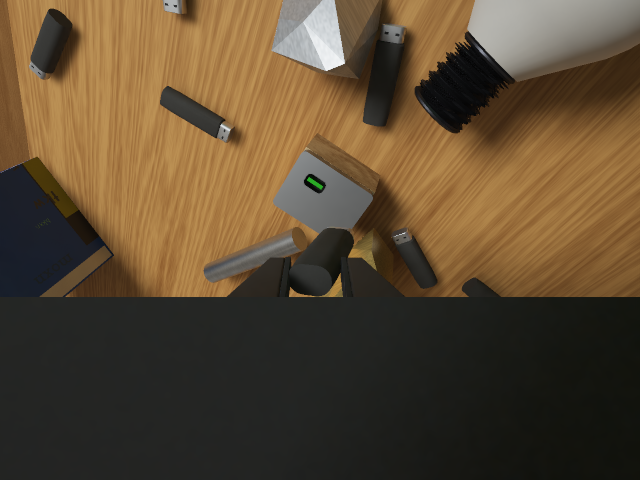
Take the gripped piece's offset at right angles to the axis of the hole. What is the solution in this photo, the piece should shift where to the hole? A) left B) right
A
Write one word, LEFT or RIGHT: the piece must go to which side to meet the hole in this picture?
LEFT
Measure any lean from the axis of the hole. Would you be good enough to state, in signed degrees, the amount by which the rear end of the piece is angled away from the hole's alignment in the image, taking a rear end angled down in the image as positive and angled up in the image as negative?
-4°
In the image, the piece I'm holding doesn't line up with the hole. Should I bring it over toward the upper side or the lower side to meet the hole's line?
upper
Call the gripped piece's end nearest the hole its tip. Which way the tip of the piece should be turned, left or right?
It should be turned to the left.
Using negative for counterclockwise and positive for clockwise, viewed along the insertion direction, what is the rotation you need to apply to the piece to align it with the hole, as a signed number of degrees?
+32°
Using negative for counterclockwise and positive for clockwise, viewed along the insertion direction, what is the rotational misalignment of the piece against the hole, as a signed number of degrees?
-32°
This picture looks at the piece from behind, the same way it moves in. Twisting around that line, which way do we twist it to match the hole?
Clockwise.
